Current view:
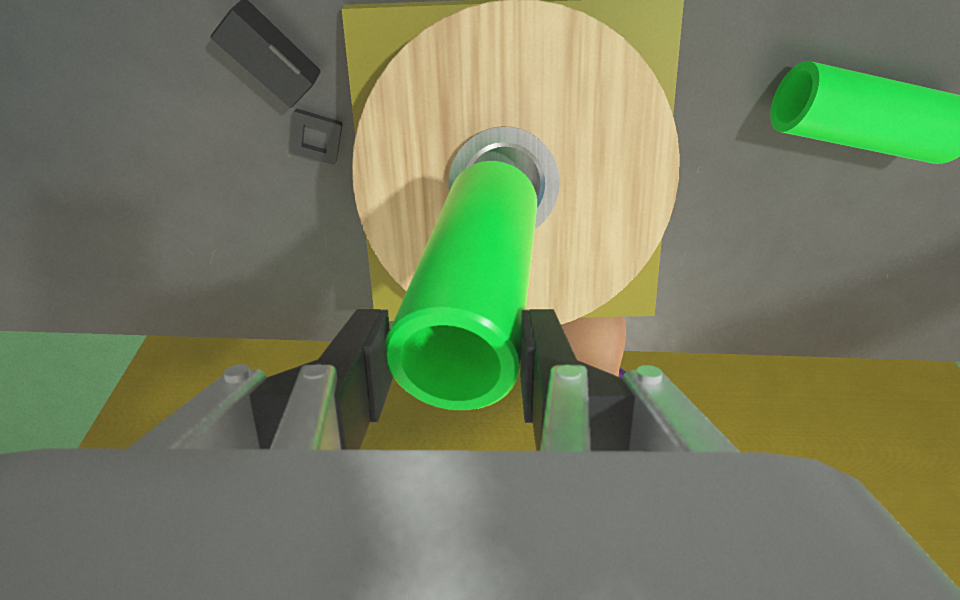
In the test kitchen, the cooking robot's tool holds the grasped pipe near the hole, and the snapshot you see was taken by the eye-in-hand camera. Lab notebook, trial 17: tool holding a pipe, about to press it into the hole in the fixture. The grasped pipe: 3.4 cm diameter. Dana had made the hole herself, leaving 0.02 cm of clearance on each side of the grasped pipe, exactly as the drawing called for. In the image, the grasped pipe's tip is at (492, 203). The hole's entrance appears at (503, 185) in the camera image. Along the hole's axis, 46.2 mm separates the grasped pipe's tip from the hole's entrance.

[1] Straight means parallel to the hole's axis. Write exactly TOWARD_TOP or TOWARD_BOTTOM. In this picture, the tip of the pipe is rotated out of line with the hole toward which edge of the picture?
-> TOWARD_TOP
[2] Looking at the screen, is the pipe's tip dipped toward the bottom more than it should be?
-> No
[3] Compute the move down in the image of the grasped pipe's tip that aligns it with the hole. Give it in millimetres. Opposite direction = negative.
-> -0.1
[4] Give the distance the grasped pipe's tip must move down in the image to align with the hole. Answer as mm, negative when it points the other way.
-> -0.1
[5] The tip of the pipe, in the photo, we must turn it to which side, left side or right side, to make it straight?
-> left
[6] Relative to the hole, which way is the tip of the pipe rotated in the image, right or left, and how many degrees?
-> Right, 7 degrees
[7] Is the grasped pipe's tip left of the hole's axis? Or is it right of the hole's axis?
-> left
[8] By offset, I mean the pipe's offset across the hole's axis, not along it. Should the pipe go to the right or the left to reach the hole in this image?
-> The right
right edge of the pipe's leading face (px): (537, 205)
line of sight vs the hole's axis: 9 degrees
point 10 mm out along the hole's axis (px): (504, 188)
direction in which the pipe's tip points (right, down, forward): [0.13, -0.58, 0.80]
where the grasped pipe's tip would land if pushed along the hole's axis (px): (492, 185)
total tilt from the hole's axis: 16 degrees
